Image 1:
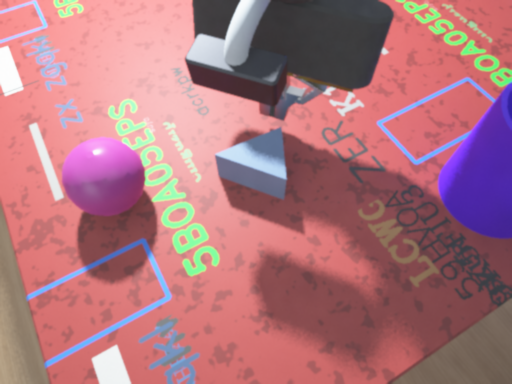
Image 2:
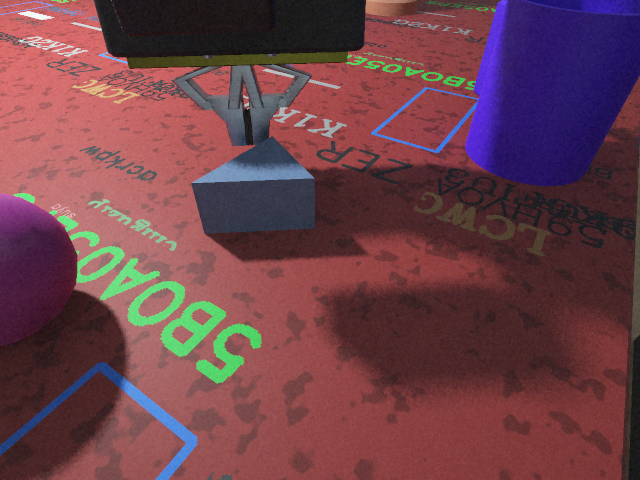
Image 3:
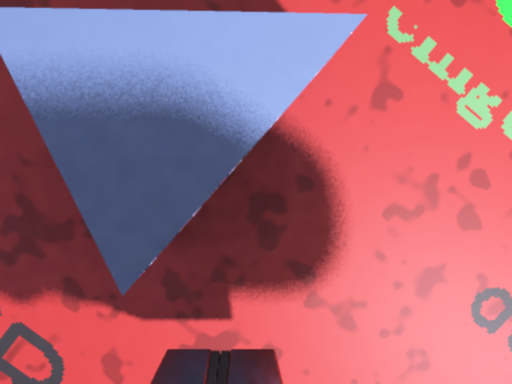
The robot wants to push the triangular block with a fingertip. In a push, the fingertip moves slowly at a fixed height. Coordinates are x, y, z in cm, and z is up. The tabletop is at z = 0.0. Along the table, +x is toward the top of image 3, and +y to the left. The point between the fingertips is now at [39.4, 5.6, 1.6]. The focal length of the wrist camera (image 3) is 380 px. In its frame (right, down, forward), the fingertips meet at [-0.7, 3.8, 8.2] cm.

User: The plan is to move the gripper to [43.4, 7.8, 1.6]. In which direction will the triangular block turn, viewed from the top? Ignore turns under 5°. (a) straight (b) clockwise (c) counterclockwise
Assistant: b

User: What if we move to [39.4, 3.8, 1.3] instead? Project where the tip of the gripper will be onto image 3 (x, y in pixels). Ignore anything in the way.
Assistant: [306, 360]
